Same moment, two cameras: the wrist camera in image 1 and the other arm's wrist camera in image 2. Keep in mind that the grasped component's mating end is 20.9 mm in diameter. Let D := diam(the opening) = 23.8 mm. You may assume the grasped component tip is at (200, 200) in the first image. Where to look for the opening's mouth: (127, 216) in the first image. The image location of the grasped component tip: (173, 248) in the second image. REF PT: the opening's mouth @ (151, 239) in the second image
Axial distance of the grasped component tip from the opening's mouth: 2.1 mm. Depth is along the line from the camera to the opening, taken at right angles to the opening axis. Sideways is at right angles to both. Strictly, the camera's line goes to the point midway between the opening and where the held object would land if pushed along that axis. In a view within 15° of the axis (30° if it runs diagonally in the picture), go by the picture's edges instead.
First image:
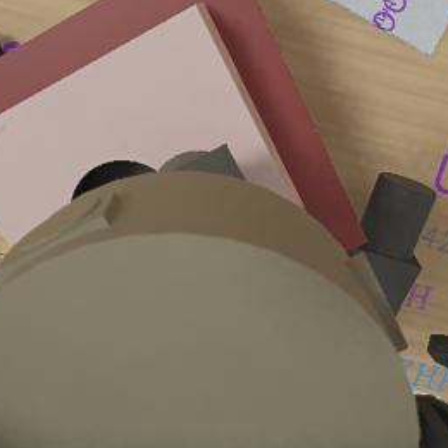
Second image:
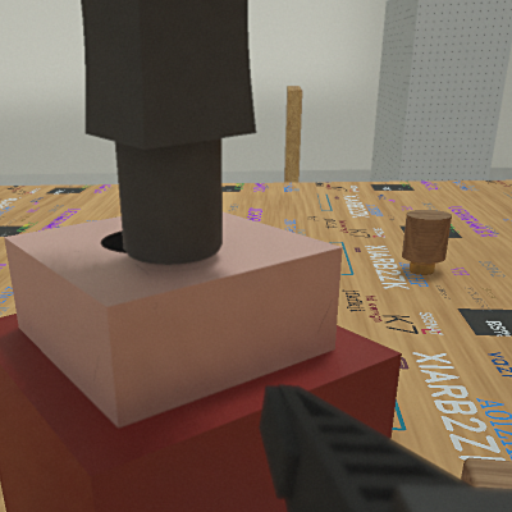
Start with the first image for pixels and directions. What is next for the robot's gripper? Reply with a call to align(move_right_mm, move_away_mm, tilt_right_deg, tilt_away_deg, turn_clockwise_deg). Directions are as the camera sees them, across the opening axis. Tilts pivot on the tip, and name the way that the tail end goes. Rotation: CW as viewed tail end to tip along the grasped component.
align(-12.7, 10.1, -2, 1, 0)

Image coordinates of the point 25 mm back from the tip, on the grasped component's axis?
(197, 239)

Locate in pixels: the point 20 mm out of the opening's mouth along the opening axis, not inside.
(110, 248)

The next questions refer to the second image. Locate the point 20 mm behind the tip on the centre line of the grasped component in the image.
(168, 150)

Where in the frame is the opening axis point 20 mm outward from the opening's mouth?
(145, 151)

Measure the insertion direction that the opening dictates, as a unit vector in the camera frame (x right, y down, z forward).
[0.04, 0.91, 0.41]

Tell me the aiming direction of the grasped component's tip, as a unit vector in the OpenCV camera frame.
[0.04, 0.89, 0.45]

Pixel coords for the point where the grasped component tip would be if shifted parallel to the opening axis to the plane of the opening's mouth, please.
(173, 257)

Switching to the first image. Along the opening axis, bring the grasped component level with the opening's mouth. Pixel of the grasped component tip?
(201, 197)

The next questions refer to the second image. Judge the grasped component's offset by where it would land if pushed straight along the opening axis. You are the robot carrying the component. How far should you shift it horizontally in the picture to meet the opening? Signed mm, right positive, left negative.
-4.8 mm

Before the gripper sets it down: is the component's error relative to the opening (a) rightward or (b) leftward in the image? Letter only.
a

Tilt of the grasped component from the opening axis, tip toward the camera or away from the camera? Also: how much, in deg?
2.5 deg away
